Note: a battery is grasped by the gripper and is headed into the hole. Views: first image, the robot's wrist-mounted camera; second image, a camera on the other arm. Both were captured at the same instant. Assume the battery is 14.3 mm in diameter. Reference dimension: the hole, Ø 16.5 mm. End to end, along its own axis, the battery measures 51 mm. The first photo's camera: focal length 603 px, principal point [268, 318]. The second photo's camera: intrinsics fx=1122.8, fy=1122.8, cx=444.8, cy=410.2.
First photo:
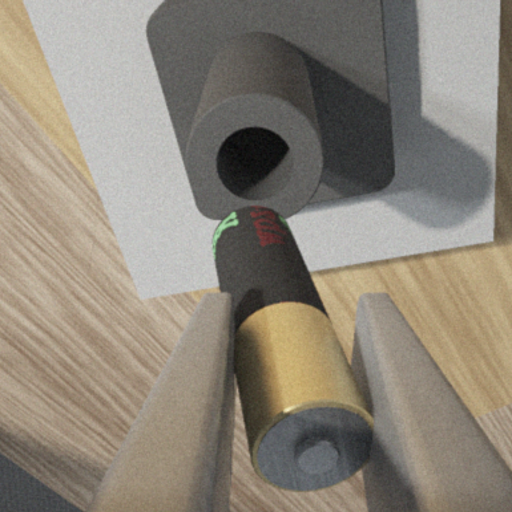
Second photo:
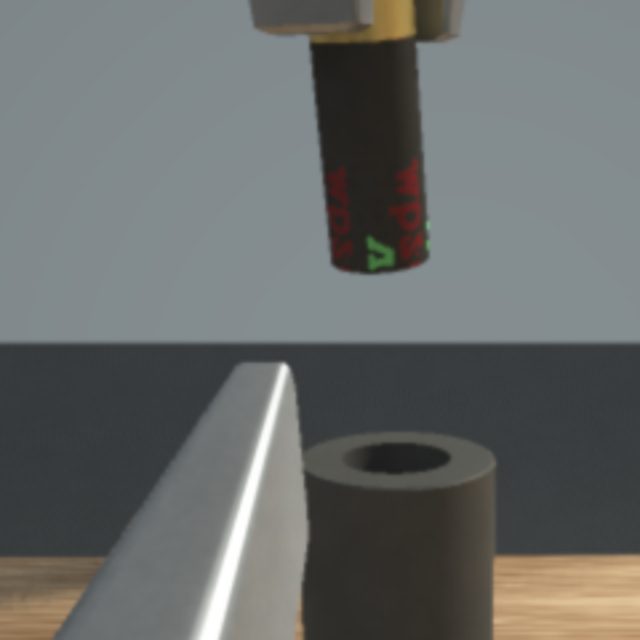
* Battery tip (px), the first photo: [252, 242]
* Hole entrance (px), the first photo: [254, 165]
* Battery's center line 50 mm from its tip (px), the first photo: [315, 450]
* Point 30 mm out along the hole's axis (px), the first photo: [251, 232]
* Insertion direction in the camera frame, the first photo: [0.00, -0.59, 0.80]
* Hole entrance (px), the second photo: [396, 457]
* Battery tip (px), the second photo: [380, 261]
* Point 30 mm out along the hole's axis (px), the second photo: [394, 256]
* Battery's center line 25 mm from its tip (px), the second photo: [366, 83]
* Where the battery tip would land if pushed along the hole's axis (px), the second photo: [383, 455]
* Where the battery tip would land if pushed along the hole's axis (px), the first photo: [255, 175]

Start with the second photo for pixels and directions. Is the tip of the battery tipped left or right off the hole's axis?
Right

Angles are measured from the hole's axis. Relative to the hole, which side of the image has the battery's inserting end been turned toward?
Right

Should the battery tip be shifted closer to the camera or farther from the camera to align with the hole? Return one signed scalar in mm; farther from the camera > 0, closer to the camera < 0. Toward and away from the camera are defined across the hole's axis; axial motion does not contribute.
-1.4

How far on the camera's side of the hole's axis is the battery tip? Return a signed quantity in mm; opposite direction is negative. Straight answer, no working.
-1.4

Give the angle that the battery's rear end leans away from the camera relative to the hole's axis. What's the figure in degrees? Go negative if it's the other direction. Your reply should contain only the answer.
-9

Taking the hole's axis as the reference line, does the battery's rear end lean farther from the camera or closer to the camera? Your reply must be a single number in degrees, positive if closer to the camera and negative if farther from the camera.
9

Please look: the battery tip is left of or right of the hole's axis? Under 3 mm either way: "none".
none

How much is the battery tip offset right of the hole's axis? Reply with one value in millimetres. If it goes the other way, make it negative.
-2.0
